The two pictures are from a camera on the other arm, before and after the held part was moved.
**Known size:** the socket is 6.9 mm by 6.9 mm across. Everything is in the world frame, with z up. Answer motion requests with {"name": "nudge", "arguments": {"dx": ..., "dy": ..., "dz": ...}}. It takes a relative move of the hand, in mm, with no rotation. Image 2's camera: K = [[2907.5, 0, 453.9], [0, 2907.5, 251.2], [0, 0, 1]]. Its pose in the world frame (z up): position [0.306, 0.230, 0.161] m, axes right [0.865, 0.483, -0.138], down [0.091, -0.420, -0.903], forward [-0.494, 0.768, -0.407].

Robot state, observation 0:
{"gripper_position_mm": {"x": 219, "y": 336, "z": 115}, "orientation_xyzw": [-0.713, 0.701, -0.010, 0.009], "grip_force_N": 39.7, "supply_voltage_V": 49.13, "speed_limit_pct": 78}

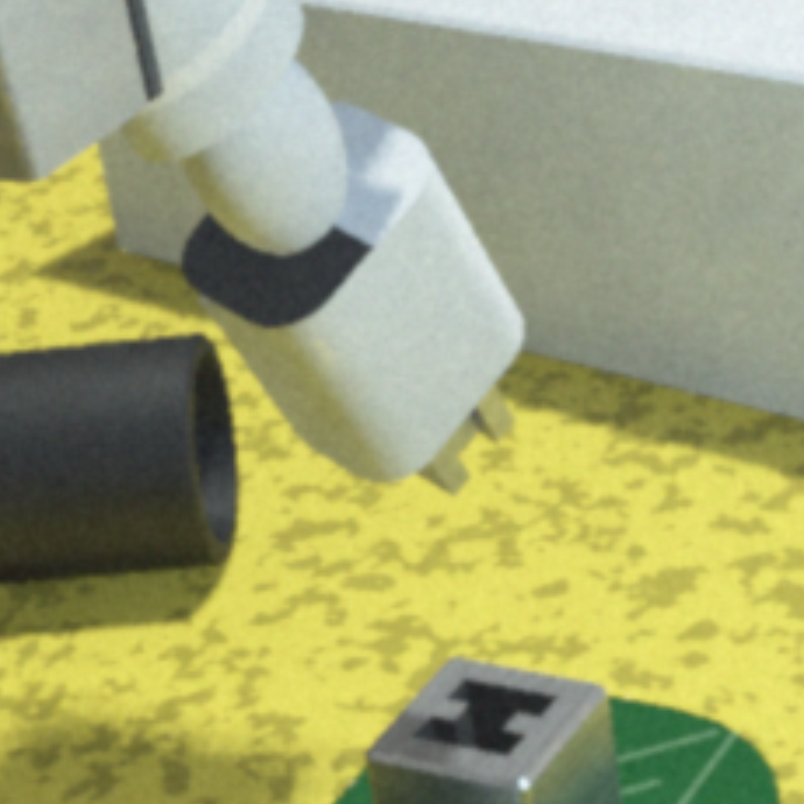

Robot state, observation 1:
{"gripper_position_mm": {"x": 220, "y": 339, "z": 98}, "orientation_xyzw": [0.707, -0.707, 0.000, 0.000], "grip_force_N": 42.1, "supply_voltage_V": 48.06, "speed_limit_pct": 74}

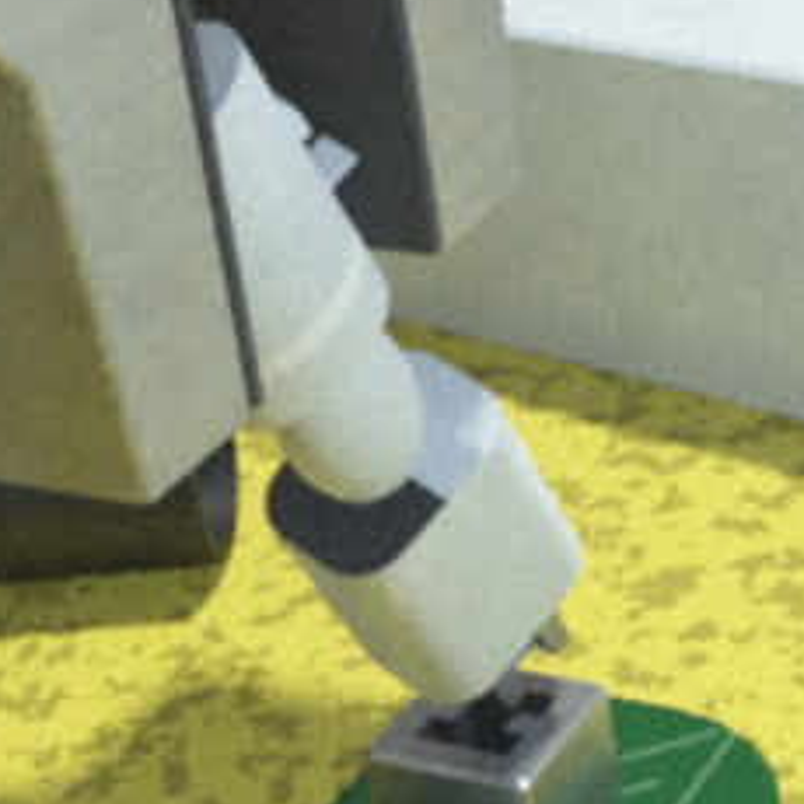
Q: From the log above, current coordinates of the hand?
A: {"x": 220, "y": 339, "z": 98}
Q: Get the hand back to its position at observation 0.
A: {"name": "nudge", "arguments": {"dx": -1, "dy": -3, "dz": 17}}
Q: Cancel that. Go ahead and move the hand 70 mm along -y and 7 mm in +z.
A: {"name": "nudge", "arguments": {"dx": 0, "dy": -70, "dz": 7}}
